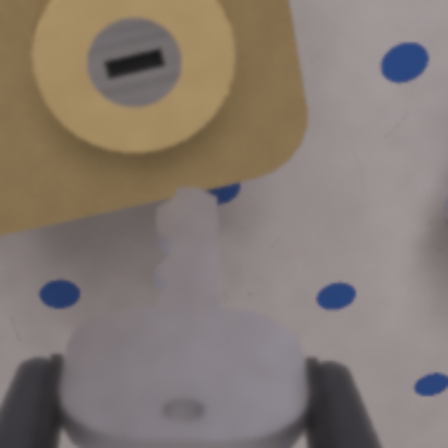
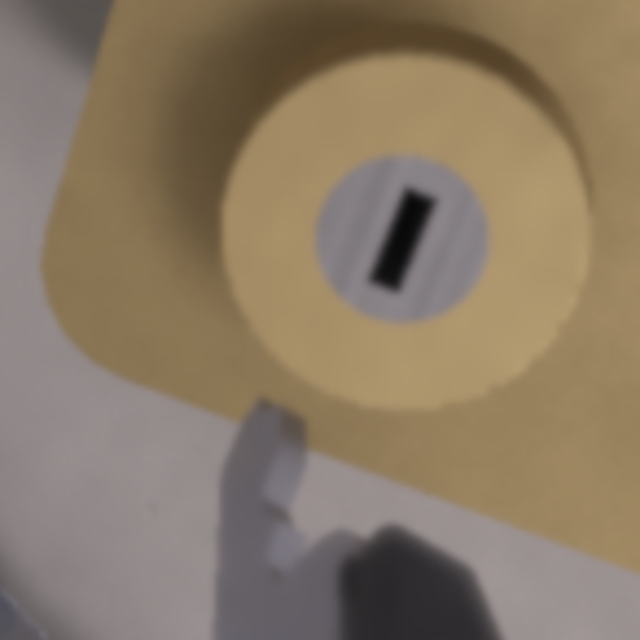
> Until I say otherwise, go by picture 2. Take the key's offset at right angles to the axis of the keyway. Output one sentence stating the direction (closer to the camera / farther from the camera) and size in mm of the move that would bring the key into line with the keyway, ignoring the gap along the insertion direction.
Move it 3.9 mm closer to the camera.
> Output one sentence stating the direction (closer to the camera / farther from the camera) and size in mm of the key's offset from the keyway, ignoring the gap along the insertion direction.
The key is 3.9 mm farther from the camera.
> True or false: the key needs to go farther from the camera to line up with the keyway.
False
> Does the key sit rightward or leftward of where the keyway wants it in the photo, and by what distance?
Leftward, 6.8 mm
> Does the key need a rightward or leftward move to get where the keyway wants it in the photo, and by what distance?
Rightward, 6.8 mm
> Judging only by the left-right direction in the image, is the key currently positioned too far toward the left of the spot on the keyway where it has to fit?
Yes
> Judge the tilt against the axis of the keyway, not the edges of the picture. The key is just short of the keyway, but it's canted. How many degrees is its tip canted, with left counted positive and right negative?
+6.6°
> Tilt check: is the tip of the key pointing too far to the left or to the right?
left
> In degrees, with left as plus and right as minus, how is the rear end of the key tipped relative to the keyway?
-6.6°
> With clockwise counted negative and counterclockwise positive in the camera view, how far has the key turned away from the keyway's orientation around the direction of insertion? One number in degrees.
-13.4°
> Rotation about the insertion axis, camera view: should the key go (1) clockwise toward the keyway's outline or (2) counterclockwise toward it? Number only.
2
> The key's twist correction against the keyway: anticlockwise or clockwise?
The twist correction is anticlockwise.
